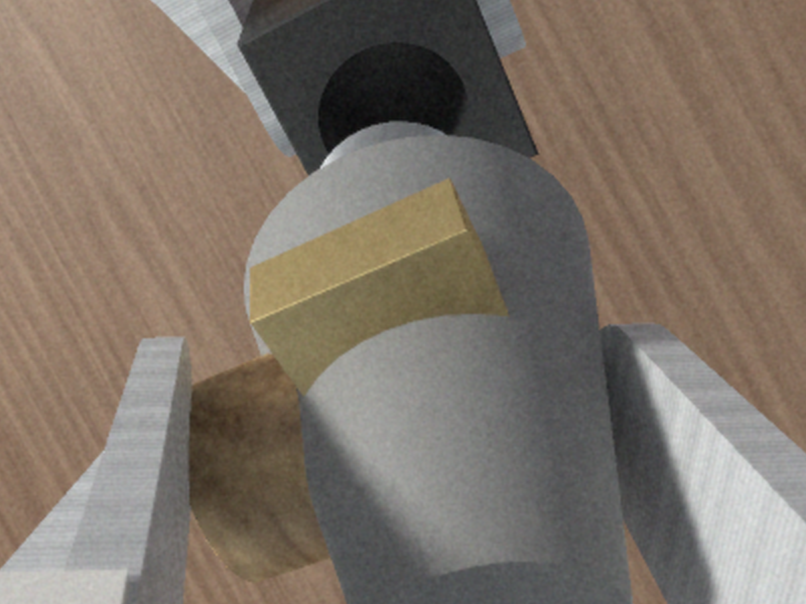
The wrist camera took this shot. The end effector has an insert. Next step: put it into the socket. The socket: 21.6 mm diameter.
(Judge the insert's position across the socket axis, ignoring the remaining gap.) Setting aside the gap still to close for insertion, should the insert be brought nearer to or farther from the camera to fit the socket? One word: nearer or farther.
nearer
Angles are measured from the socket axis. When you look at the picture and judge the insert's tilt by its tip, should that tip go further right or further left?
The tip should go further right.
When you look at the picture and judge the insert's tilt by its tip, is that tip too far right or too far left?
The tip is too far left.
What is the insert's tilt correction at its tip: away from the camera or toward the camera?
The tip needs 8° away from the camera.
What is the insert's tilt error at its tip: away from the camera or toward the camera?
The tip is off by 8° toward the camera.
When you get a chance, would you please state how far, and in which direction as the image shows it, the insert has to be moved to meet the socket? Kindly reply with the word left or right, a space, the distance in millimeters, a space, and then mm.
right 1.0 mm
